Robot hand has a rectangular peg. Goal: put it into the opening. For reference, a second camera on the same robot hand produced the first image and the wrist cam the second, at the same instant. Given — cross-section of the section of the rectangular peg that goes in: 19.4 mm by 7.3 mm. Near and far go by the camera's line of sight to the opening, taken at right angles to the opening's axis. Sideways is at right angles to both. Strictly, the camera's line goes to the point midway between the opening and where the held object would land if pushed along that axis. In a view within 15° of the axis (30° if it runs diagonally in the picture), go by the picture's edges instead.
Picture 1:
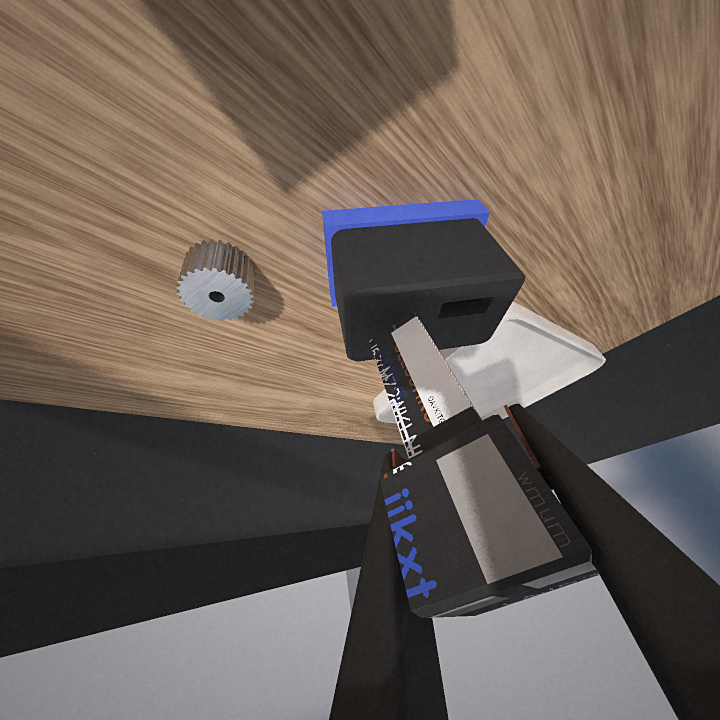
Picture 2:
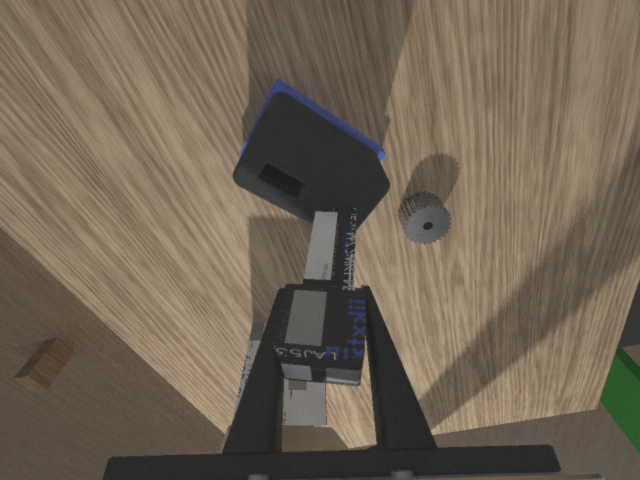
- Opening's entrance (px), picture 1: (465, 308)
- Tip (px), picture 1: (395, 332)
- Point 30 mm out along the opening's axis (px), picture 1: (502, 372)
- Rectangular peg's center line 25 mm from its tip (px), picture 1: (418, 381)
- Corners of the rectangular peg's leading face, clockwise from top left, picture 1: (368, 341), (413, 311), (422, 323), (379, 352)
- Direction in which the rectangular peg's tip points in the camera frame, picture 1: [-0.19, -0.63, 0.75]
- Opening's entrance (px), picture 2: (282, 181)
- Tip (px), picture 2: (336, 213)
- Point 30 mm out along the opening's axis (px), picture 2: (275, 213)
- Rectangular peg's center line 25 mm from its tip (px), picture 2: (332, 251)
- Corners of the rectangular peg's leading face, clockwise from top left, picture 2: (316, 207), (356, 208), (356, 220), (316, 218)
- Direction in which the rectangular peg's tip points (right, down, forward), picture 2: [0.11, -0.71, 0.69]
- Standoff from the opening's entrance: 6.0 mm
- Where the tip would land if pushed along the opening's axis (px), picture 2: (335, 207)
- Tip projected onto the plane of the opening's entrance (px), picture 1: (391, 320)

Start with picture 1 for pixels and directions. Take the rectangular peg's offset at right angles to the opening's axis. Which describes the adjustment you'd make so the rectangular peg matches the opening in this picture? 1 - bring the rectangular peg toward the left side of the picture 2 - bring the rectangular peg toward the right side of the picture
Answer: 2

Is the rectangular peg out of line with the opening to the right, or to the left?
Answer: left

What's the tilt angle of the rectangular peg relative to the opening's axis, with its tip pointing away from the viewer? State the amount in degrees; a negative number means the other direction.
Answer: 12

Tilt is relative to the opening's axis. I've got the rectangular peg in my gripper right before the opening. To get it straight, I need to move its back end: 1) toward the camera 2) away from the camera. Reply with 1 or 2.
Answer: 2

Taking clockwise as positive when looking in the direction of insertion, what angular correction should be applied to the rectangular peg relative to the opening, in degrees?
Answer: 34°

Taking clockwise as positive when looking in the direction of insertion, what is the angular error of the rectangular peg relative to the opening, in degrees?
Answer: -34°

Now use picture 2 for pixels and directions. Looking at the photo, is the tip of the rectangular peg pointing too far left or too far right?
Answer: It's pointing too far right.

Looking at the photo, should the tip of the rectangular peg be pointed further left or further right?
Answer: It should be pointed further left.
